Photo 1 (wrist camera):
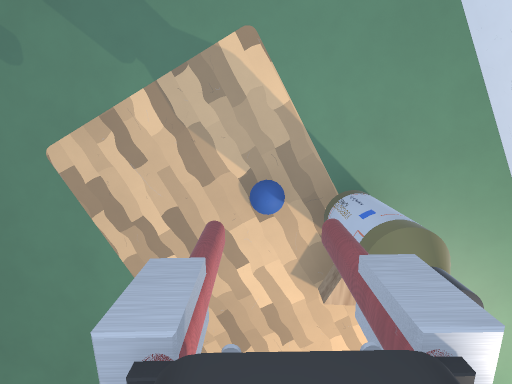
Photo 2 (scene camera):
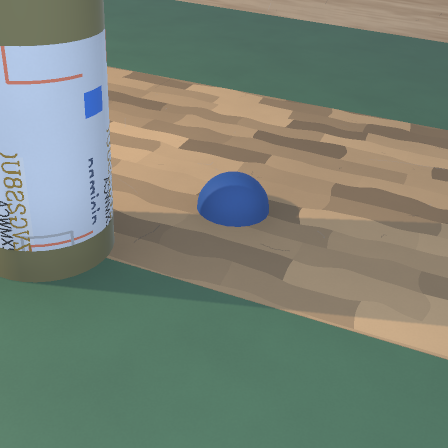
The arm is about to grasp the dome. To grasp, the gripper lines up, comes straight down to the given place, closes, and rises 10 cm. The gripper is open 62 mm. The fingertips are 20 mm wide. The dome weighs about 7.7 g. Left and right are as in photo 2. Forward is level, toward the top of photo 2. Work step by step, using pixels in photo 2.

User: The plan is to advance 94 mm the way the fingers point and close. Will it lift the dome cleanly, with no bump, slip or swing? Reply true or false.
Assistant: Open fingertips: [189, 199] and [284, 167]
Their height above the table: 16 mm
Way in: clear.
The fingers overlap it by 3 mm from their tips.
They meet a corner or a slope.
That's too steep for friction to hold.
Answer: false
